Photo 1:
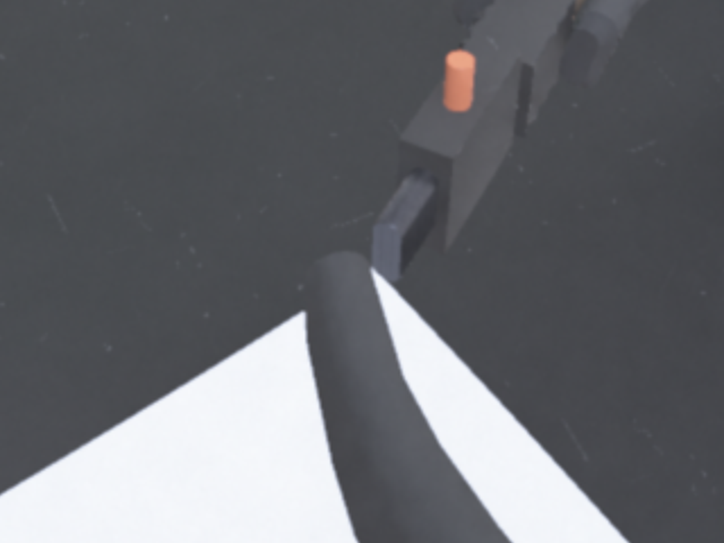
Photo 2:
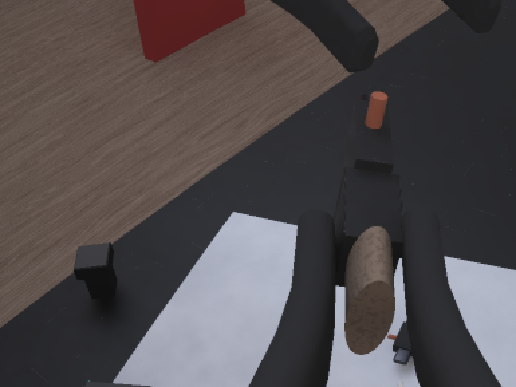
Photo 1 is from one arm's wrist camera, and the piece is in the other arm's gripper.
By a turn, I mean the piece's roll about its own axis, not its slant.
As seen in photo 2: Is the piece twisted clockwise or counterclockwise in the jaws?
clockwise

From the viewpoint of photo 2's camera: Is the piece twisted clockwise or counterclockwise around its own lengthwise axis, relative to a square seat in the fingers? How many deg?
12° clockwise
